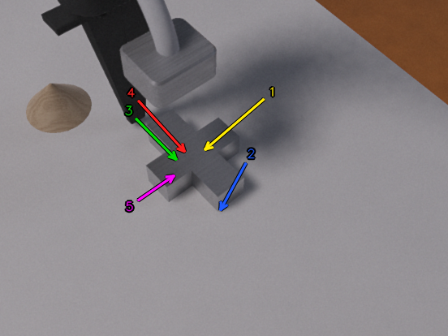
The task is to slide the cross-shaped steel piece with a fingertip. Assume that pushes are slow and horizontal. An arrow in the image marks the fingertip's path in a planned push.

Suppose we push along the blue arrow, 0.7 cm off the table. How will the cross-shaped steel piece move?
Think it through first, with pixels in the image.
The push goes from (245, 163) to (220, 209).
In the image, it goes mostly down.
The center of mass is at (194, 158).
The push's line passes right of the center of mass.
Pushing down, right of the center of mass, turns it clockwise.
Answer: It slides, and turns clockwise by about 30° (seen from above).
